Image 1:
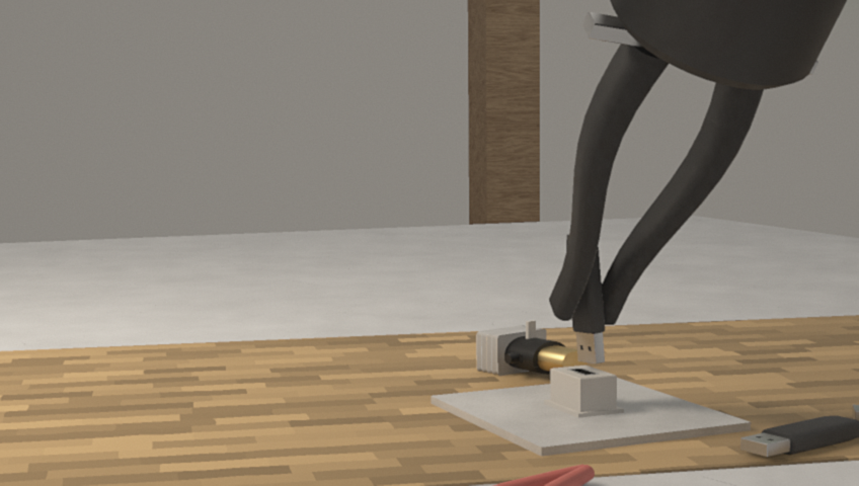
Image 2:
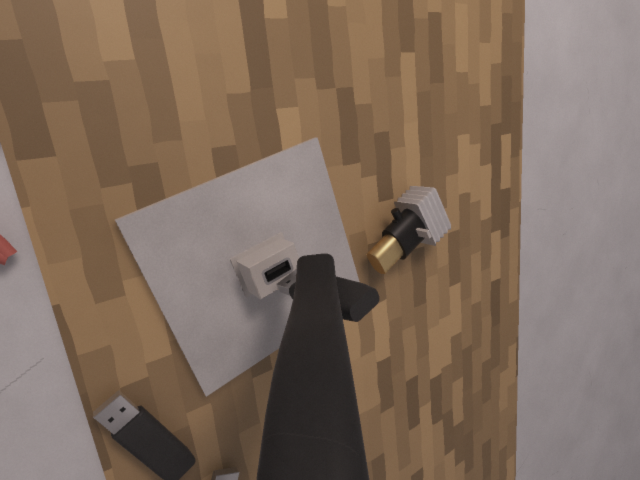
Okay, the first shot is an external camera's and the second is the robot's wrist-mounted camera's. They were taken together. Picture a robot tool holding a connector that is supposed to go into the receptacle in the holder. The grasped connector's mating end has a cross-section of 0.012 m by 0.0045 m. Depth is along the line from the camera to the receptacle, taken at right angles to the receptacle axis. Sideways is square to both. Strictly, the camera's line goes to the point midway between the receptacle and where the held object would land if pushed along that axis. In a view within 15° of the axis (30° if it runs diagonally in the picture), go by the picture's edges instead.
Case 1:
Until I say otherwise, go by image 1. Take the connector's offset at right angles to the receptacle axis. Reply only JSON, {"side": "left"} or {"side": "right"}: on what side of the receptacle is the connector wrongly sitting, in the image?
{"side": "right"}

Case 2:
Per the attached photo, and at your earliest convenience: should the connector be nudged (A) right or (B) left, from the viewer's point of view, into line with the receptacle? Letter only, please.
B

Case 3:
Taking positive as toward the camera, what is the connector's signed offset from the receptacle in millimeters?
-4 mm

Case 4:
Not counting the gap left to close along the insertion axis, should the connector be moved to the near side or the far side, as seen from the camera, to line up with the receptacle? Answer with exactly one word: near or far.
near

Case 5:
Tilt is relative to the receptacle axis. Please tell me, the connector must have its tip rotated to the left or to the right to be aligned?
To the left.

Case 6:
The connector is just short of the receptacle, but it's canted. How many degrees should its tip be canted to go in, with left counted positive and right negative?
+5°

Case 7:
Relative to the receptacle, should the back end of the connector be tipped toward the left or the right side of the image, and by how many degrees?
Toward the right side, 5 degrees
